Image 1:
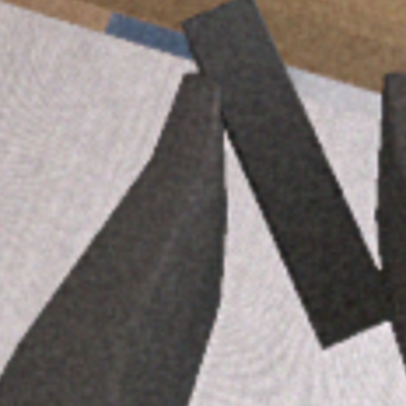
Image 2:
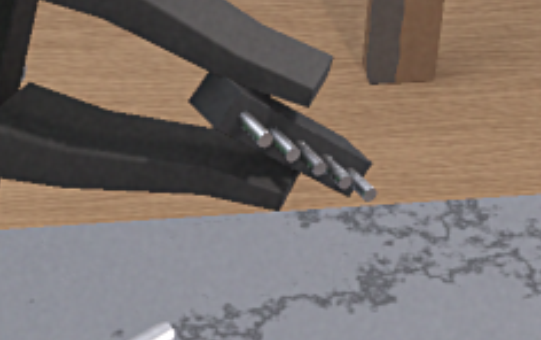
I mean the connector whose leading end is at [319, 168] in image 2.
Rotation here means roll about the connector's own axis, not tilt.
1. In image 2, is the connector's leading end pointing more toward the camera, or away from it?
Toward
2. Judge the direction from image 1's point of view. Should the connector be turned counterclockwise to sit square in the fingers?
No
